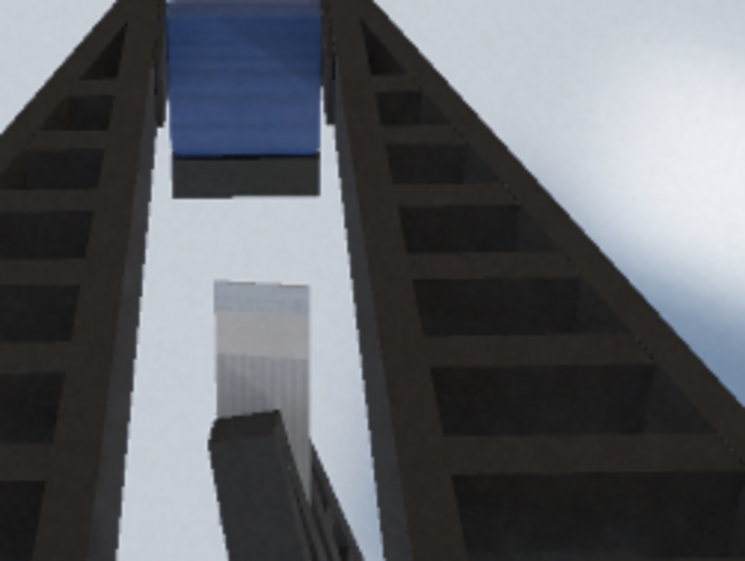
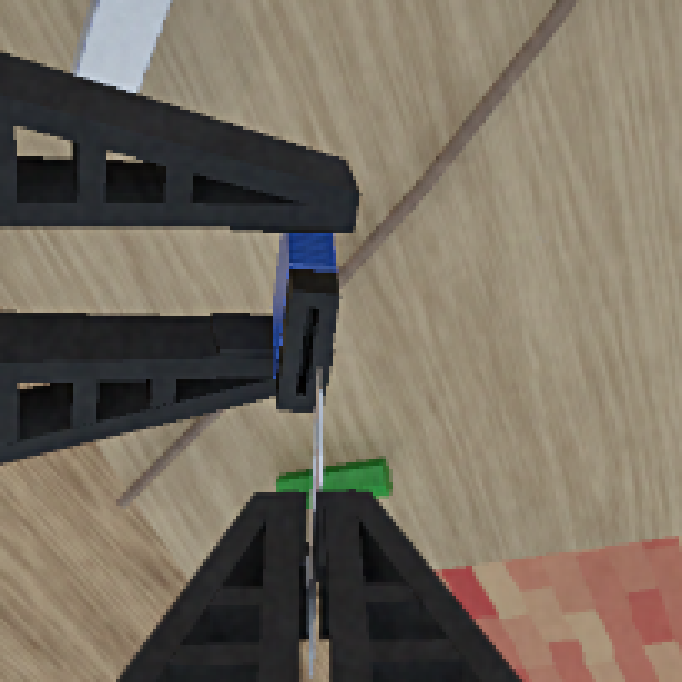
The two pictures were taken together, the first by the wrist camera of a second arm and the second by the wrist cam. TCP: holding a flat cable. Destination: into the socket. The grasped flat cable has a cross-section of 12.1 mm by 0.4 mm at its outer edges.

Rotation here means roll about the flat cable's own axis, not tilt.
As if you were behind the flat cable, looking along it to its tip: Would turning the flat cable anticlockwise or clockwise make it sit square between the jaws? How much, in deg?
0°

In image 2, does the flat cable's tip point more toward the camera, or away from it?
away

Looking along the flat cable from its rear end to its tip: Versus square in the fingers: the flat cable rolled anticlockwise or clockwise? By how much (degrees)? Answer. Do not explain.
0°
